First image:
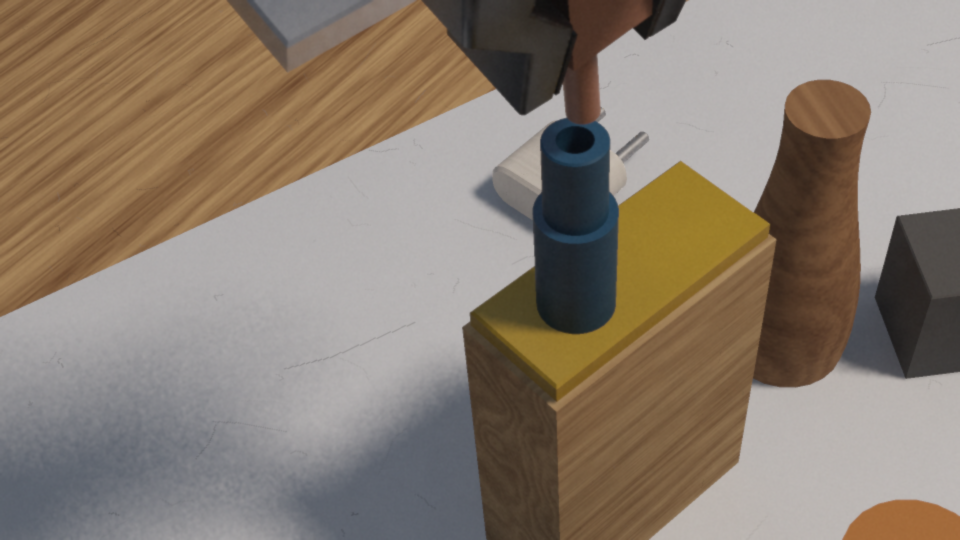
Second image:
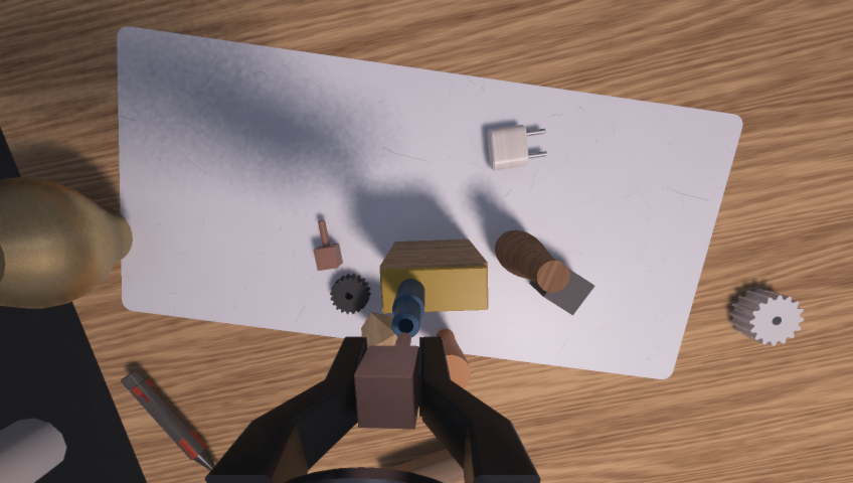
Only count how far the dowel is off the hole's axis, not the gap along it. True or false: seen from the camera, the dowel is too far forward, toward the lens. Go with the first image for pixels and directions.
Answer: True

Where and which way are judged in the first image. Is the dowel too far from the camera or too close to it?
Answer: Too close to the camera, by 2 mm.

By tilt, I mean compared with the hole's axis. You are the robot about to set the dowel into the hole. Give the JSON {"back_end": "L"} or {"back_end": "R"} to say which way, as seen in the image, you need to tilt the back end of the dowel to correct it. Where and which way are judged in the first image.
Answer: {"back_end": "R"}

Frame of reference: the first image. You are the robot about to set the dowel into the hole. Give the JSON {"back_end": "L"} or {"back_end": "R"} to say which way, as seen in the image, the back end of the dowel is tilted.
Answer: {"back_end": "L"}

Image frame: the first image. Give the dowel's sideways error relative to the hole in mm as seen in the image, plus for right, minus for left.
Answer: +2 mm

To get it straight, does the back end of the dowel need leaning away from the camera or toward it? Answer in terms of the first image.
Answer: Away from the camera

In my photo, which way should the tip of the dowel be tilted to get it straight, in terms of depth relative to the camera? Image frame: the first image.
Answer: Toward the camera

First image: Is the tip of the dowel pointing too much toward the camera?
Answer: No
